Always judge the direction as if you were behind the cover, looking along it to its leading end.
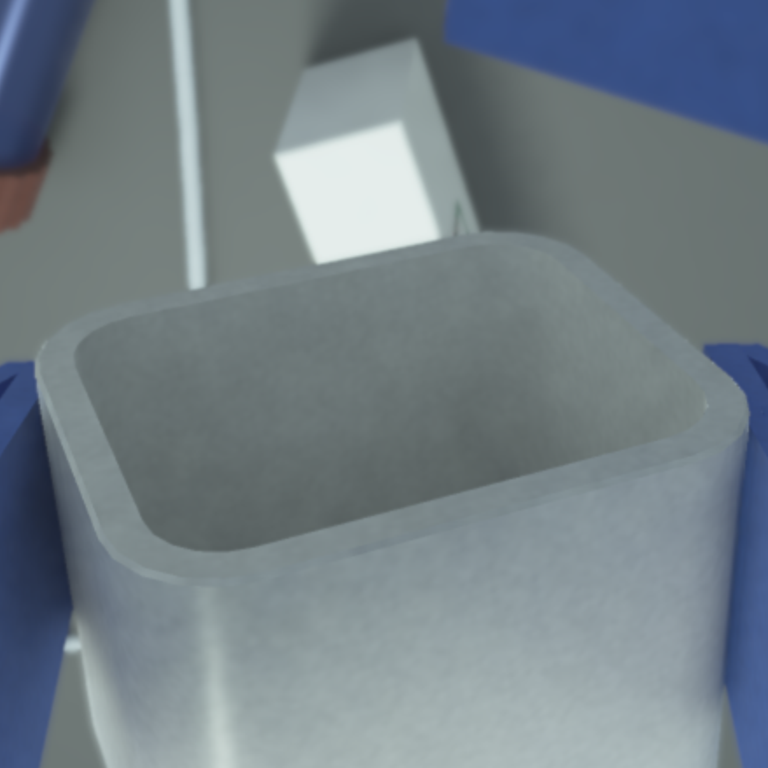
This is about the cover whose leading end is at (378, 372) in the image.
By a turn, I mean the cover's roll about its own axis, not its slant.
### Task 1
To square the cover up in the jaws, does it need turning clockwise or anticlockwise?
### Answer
anticlockwise
